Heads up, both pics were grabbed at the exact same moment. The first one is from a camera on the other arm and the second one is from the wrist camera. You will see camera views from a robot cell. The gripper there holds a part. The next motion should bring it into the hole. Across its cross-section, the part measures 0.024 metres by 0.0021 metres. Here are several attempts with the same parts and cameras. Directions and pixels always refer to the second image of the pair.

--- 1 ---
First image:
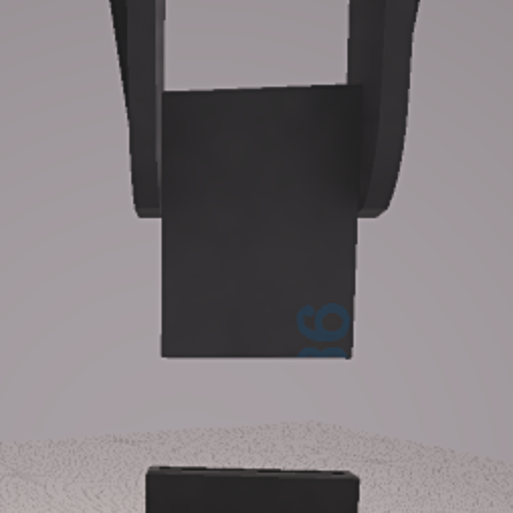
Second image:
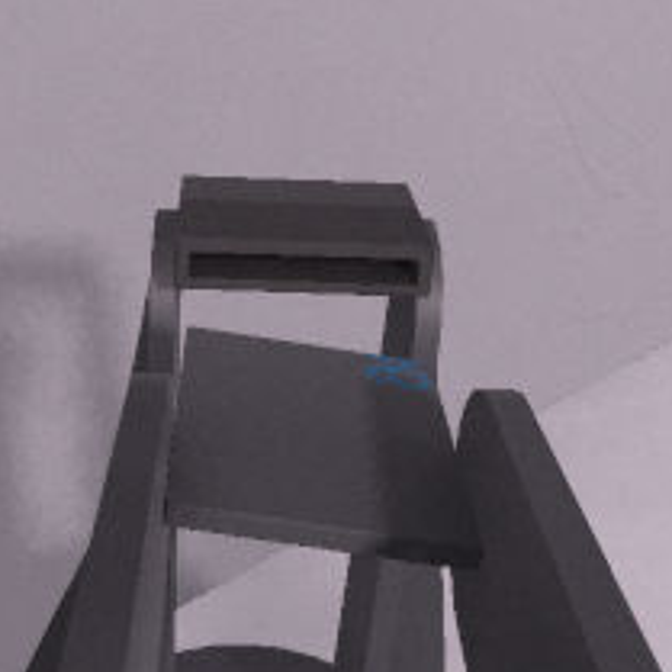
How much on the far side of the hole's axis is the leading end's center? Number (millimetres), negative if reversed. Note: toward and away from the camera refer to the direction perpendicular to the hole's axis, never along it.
3.1
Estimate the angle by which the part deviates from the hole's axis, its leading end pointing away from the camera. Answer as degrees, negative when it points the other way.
-1
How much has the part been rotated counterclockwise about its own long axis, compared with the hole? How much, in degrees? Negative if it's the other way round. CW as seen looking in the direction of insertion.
-7
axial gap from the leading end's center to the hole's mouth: 14.8 mm

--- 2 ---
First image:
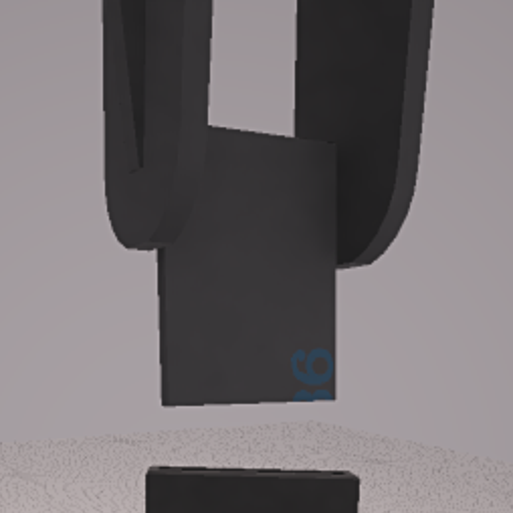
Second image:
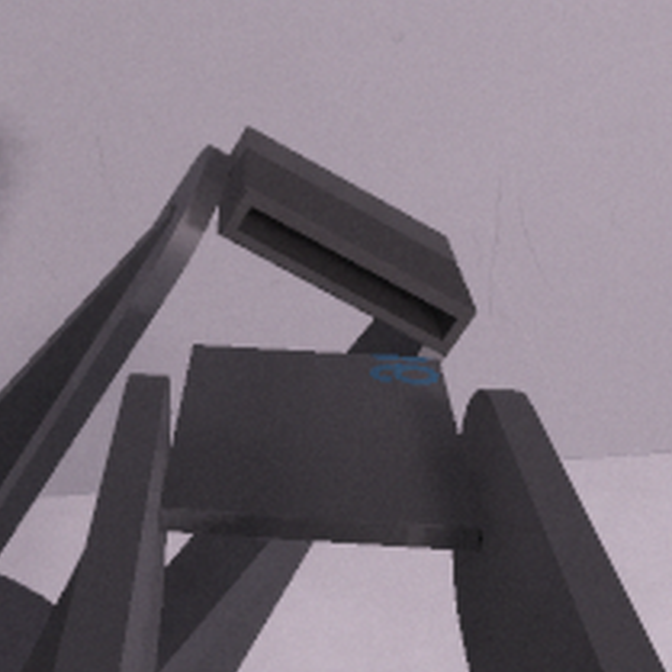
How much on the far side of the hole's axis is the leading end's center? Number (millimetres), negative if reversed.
4.7
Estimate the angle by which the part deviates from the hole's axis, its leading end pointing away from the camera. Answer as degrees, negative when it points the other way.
3
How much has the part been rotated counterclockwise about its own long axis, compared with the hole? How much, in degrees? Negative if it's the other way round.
27
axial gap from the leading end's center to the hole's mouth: 9.2 mm
